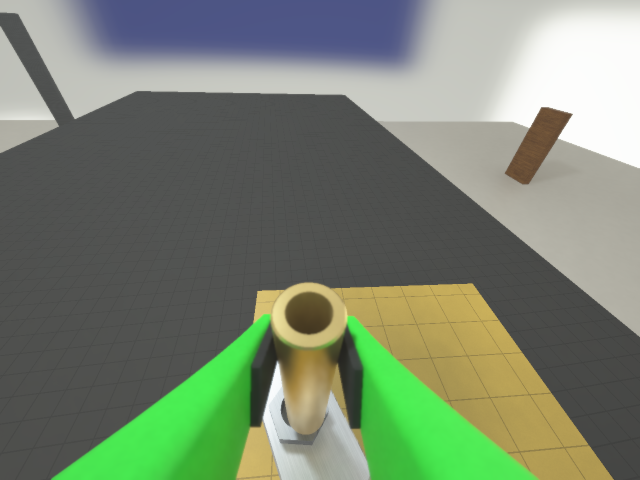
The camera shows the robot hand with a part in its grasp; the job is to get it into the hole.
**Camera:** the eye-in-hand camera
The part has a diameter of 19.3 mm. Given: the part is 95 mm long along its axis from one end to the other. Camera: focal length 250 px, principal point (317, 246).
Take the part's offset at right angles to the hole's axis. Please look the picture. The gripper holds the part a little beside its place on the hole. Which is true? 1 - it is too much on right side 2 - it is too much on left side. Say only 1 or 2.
1
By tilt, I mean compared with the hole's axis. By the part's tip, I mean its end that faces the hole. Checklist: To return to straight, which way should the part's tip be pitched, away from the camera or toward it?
The tip should be pitched 3.5° toward the camera.
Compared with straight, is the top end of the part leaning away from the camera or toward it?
Toward
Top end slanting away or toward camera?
toward
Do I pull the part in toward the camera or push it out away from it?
Push it out away from the camera, 4.9 mm.
